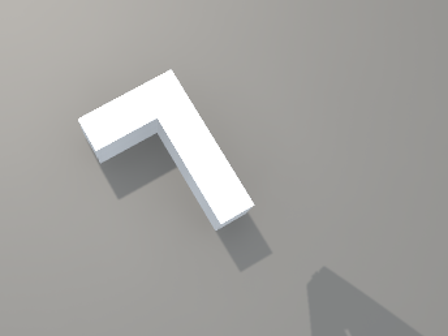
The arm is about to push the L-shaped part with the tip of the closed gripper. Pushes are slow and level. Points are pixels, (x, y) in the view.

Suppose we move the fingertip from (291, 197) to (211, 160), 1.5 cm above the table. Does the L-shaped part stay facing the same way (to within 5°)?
No
